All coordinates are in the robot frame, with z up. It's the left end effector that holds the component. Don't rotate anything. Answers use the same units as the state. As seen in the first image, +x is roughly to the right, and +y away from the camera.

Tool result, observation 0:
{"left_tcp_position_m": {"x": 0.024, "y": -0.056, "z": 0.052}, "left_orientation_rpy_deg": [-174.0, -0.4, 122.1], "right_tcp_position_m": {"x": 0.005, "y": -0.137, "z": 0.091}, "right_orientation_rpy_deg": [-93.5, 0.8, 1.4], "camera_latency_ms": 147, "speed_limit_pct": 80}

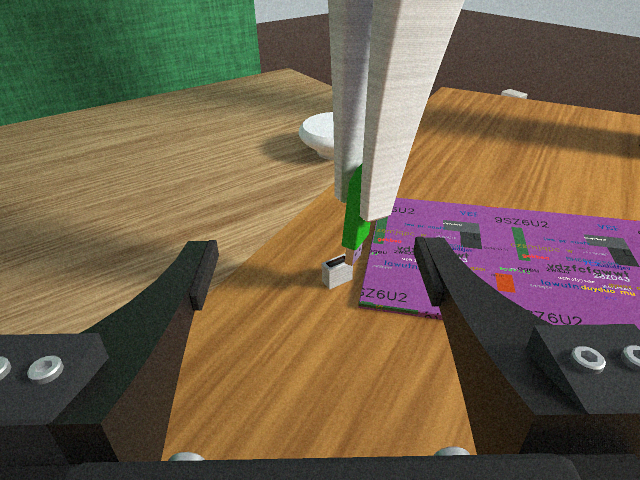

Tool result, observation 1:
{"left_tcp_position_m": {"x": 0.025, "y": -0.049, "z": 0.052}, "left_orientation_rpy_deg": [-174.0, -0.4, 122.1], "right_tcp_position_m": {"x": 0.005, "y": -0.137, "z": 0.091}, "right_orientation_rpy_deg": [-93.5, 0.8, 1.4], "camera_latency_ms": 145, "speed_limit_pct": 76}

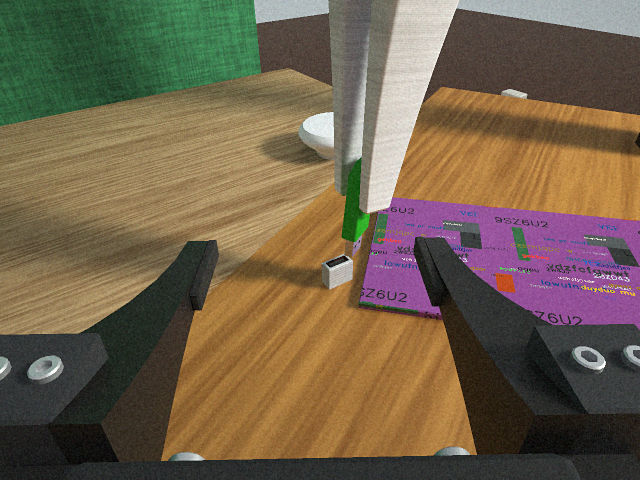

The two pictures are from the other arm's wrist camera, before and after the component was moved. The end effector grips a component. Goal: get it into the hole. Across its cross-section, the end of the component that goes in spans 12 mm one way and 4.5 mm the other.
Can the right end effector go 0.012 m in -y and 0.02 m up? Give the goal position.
{"x": 0.005, "y": -0.149, "z": 0.111}

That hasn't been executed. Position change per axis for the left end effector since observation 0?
{"x": 0.001, "y": 0.007, "z": 0.000}

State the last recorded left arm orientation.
[-174.0, -0.4, 122.1]
